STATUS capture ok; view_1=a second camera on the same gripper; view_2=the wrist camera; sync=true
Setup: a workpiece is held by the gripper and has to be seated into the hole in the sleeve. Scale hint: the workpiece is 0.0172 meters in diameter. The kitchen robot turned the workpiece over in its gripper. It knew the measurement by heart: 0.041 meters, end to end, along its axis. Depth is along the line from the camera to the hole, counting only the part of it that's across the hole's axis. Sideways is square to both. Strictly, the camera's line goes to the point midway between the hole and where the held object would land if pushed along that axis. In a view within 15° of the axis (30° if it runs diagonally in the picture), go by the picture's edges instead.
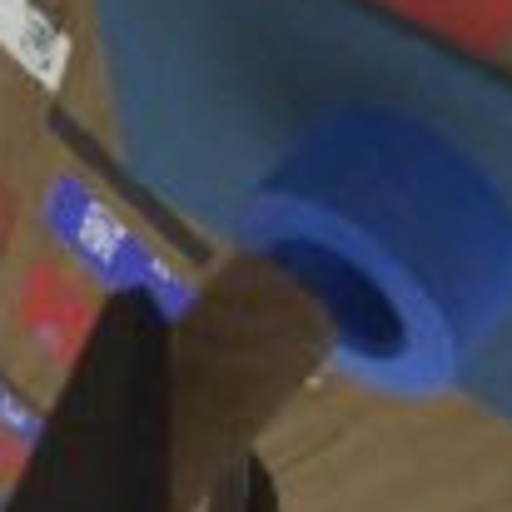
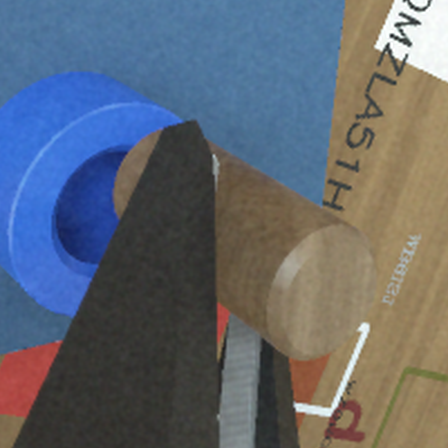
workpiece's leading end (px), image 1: (288, 297)
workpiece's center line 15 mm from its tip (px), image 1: (210, 382)
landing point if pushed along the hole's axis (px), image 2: (156, 176)
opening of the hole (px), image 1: (337, 299)
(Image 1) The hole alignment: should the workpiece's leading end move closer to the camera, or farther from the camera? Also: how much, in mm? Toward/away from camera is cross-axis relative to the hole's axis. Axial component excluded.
6.5 mm closer
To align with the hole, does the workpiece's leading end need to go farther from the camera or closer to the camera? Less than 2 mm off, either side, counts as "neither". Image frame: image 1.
closer
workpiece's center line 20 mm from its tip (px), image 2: (235, 231)
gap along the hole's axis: 1.1 mm
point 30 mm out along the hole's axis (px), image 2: (228, 301)
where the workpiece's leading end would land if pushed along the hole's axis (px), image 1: (293, 291)
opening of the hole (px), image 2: (114, 211)
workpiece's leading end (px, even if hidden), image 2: (159, 179)
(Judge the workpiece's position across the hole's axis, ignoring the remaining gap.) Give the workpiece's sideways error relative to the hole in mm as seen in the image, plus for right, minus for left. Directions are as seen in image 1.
-4.6 mm
